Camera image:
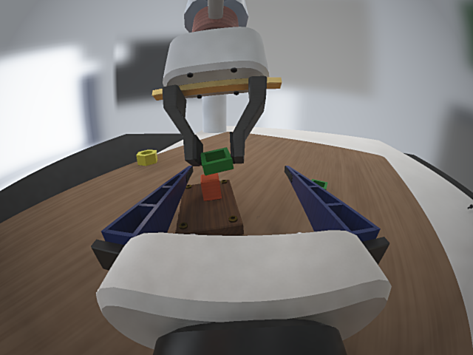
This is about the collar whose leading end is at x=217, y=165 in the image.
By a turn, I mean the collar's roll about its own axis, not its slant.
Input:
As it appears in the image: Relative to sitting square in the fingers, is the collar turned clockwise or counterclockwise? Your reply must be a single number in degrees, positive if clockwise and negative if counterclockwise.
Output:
-13

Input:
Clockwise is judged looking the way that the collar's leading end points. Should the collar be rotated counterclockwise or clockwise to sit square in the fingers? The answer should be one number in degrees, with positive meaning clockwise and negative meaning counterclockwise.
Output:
+13

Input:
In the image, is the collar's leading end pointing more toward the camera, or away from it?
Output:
Away

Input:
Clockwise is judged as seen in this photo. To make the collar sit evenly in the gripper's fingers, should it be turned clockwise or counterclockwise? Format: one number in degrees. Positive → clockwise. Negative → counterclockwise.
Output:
+13
